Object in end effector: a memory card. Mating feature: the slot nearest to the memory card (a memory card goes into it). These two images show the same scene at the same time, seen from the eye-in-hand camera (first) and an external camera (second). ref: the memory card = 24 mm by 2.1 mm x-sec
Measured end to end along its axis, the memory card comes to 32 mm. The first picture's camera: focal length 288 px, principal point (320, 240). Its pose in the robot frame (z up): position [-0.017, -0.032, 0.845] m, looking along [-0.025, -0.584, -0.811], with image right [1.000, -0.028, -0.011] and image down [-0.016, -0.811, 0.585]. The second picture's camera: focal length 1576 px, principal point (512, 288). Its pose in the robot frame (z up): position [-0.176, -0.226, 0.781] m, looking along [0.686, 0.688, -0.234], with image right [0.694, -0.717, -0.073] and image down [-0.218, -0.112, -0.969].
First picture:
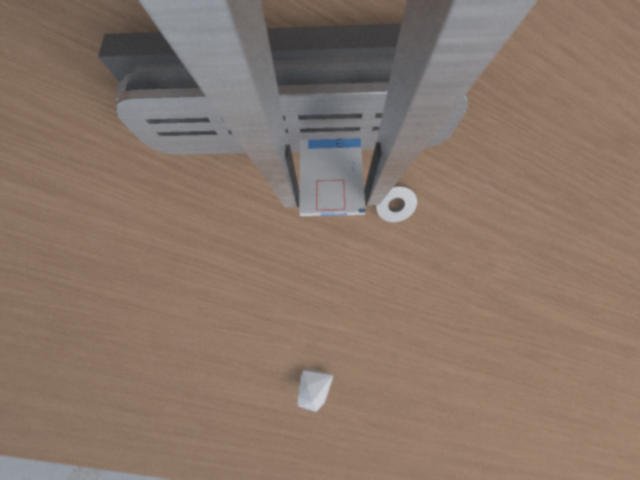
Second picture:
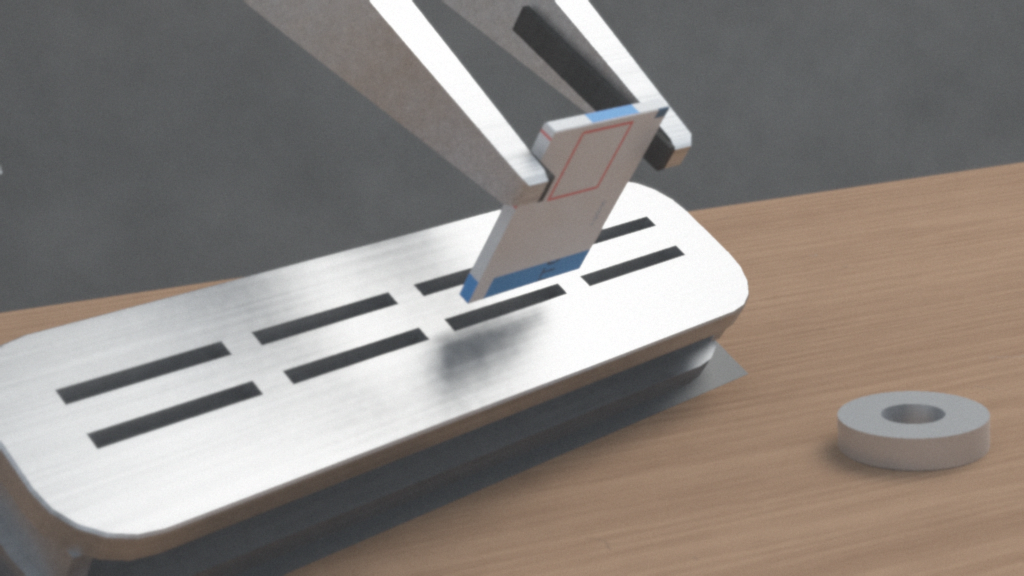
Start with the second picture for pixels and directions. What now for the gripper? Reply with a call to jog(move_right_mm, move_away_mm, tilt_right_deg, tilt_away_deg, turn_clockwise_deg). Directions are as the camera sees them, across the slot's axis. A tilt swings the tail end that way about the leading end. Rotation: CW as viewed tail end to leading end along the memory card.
jog(0.0, 0.0, 0, 0, 0)
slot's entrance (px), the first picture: (330, 129)
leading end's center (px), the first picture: (330, 140)
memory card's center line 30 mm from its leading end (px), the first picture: (332, 209)
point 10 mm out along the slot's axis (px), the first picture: (330, 150)
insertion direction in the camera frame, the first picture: [-0.01, -0.95, 0.30]
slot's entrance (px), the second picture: (508, 306)
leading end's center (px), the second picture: (520, 282)
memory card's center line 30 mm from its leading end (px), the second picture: (604, 125)
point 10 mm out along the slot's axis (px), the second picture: (533, 257)
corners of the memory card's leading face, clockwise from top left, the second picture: (458, 295), (570, 260), (579, 270), (467, 305)
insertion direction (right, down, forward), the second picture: [-0.37, 0.71, 0.60]
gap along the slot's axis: 5.0 mm
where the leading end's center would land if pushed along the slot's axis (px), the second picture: (508, 306)
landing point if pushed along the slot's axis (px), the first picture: (330, 129)
